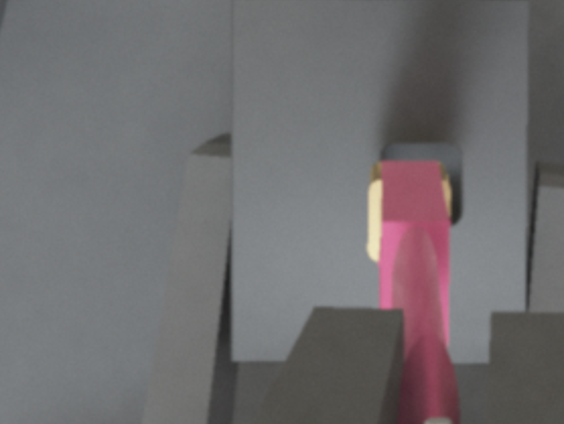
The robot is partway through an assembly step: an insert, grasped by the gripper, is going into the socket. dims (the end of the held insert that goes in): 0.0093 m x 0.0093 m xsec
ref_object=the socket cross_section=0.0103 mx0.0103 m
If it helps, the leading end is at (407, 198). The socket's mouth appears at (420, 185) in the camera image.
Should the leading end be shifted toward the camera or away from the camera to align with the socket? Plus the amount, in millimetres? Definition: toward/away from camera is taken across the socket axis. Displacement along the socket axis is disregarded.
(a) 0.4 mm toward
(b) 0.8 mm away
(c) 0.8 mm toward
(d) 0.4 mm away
c

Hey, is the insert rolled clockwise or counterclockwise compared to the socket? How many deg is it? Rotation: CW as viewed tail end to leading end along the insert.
clockwise, 1°

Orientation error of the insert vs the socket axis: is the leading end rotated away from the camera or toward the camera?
away

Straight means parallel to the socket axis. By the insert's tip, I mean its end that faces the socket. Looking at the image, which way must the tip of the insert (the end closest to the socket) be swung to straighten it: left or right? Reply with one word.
right

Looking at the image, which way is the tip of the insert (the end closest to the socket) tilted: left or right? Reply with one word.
left

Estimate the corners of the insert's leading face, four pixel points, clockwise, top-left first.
(372, 162), (443, 162), (442, 233), (371, 234)

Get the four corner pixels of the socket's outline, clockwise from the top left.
(380, 144), (462, 145), (461, 225), (379, 225)

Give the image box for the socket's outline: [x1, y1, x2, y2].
[379, 144, 462, 225]

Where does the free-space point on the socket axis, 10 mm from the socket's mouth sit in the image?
(415, 211)

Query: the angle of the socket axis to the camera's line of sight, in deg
18°

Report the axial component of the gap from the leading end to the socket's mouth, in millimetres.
3.6 mm

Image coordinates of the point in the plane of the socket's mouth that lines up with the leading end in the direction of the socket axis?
(409, 189)
